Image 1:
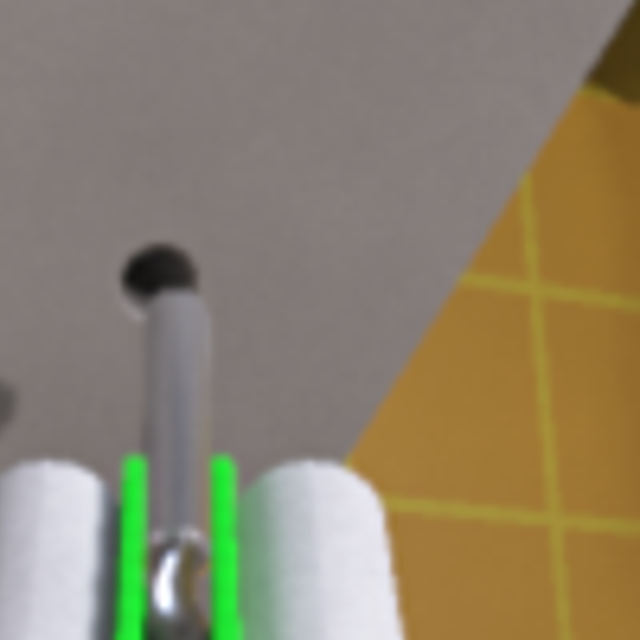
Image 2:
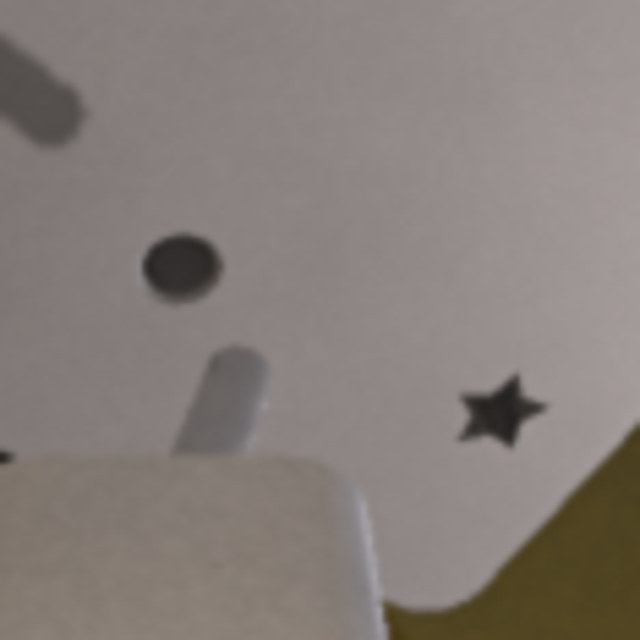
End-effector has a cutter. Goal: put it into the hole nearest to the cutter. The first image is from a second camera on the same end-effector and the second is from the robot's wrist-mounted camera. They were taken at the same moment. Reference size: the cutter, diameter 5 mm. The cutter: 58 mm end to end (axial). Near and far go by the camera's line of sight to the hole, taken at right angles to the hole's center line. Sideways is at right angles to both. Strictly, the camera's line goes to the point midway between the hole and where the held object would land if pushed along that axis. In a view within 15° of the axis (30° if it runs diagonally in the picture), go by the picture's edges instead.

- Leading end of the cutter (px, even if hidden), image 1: (177, 311)
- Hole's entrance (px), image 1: (157, 283)
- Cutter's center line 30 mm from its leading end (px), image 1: (176, 604)
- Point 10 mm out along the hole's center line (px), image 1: (177, 325)
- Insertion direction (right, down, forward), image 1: [-0.17, -0.23, 0.96]
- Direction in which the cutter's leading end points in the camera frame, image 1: [0.00, -0.55, 0.84]
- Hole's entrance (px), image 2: (179, 269)
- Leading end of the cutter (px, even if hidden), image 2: (240, 372)
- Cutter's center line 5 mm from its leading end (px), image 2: (227, 406)
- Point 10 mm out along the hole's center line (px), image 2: (195, 348)
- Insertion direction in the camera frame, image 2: [-0.10, -0.66, 0.74]
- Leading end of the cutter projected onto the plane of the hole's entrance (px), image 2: (214, 260)
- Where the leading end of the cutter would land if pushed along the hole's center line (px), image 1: (148, 252)

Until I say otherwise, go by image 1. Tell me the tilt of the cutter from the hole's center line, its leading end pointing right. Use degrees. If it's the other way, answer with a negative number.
16

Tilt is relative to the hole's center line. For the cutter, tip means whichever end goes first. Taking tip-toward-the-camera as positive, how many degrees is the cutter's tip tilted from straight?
14 degrees

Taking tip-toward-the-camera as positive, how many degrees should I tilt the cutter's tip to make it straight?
-14 degrees

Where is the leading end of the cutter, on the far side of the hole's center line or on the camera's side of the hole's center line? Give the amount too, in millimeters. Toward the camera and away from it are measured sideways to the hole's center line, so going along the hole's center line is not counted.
Camera's side, 3 mm
